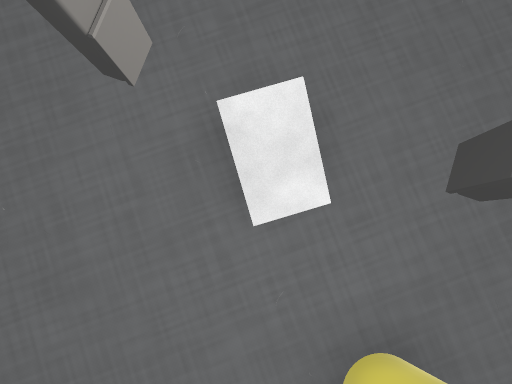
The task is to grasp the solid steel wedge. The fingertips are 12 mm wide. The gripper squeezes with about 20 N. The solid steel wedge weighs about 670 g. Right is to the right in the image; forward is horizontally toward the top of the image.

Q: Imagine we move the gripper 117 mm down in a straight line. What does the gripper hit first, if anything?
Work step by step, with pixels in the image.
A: Path of the gripper's tip: [294, 115] to [271, 185]
Height above the table: 149 mm to 33 mm
Nothing is in the way.
Answer: Nothing
